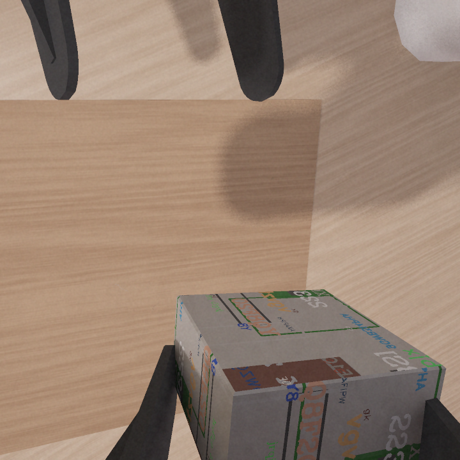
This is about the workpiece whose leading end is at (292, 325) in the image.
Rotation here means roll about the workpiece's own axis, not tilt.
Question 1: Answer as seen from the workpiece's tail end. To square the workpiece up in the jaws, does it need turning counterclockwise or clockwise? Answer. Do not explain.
Counterclockwise
